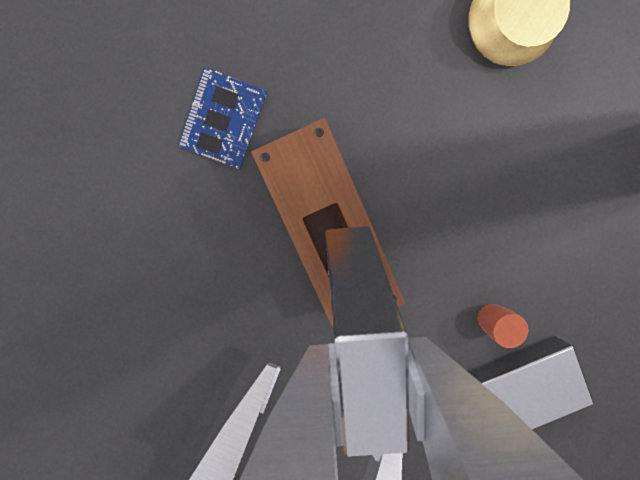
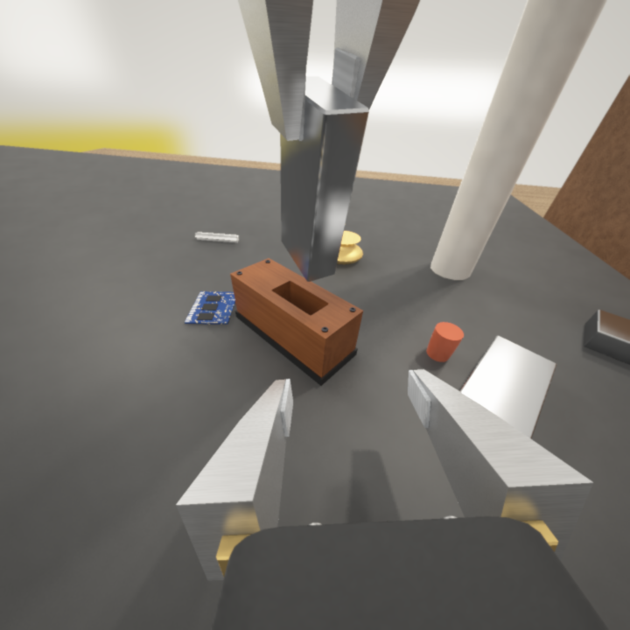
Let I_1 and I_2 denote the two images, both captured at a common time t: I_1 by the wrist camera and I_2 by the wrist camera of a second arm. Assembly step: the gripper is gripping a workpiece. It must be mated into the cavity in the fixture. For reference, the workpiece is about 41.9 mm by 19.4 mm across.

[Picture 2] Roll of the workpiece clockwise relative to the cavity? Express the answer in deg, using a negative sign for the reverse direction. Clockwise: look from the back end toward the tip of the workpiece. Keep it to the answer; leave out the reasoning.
19
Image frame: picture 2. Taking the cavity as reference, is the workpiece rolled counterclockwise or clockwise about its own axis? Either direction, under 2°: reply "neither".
Clockwise
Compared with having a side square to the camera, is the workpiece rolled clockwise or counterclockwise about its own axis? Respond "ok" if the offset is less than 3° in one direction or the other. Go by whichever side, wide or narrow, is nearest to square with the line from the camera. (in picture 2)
Counterclockwise
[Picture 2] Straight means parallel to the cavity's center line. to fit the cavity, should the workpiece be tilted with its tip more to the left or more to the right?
right
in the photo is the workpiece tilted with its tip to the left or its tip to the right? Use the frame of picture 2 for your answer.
left
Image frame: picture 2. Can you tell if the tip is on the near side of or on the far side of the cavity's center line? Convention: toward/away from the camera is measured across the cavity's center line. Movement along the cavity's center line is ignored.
Near side
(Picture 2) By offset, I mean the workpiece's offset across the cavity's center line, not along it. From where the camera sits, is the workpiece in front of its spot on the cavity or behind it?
in front
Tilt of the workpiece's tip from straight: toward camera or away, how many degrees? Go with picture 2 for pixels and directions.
Away, 13°
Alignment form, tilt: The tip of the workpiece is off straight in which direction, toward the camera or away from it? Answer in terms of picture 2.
The tip is off straight by 13° away from the camera.
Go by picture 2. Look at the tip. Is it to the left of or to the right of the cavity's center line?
Right
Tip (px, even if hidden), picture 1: (350, 270)
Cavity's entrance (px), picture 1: (336, 247)
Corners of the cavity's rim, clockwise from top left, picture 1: (301, 218), (337, 201), (369, 275), (334, 291)
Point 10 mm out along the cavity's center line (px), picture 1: (338, 250)
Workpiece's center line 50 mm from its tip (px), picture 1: (361, 332)
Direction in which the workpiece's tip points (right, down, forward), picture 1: [0.01, -0.37, 0.93]
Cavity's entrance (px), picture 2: (299, 296)
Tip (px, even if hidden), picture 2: (306, 257)
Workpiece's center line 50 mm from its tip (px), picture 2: (313, 180)
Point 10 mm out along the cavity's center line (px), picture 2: (299, 285)
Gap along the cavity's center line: 34 mm
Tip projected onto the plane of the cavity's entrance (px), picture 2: (305, 300)
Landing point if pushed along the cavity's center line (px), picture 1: (341, 257)
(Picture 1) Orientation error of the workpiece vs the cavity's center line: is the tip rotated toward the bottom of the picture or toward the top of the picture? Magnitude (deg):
Up, 13°
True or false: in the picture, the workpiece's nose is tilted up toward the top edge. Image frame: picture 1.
True
